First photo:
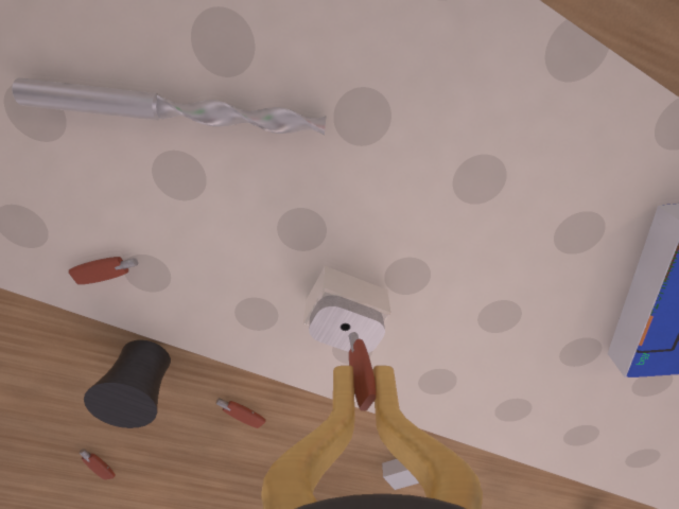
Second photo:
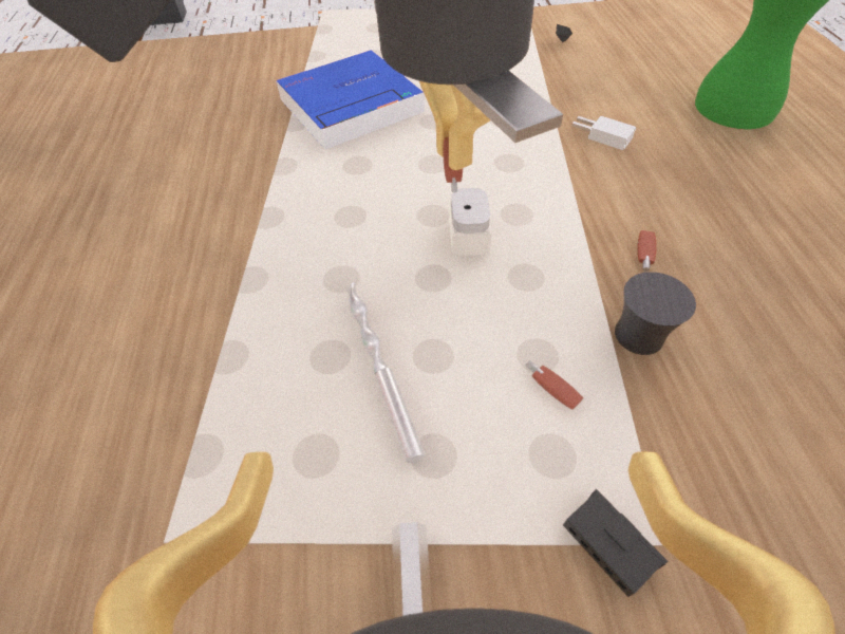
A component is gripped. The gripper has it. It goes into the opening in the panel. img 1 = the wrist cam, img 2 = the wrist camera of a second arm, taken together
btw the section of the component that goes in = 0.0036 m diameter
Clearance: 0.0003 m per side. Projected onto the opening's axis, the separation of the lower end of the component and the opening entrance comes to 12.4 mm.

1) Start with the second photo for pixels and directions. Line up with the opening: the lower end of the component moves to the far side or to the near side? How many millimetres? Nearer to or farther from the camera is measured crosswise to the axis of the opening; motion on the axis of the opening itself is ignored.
far side, 1.4 mm

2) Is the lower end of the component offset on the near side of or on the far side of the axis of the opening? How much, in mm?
near side, 1.4 mm

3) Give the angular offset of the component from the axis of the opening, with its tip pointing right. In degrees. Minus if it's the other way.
3.5

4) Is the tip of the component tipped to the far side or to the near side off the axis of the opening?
near side

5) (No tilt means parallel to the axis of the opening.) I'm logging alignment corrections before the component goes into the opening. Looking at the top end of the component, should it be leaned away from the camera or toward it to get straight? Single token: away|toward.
toward

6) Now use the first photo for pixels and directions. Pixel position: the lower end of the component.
(353, 335)

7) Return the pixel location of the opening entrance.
(345, 327)

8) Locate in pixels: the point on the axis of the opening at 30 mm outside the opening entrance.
(346, 385)

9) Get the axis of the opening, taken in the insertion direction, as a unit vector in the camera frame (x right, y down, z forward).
[0.00, -0.54, 0.84]

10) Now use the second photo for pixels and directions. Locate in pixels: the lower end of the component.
(454, 190)

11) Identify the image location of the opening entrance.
(467, 207)

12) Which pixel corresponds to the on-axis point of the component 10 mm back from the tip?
(453, 174)

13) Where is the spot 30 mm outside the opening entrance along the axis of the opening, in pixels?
(470, 162)

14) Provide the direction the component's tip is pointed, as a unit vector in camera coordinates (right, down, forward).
[0.08, 0.69, 0.72]

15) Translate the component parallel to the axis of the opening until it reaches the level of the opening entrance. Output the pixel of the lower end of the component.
(453, 208)

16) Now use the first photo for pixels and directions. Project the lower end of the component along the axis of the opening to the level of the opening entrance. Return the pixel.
(352, 313)

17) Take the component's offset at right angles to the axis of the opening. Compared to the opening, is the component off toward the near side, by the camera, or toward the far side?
Toward the near side, 7.2 mm.

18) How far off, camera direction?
7.2 mm too close to the camera.
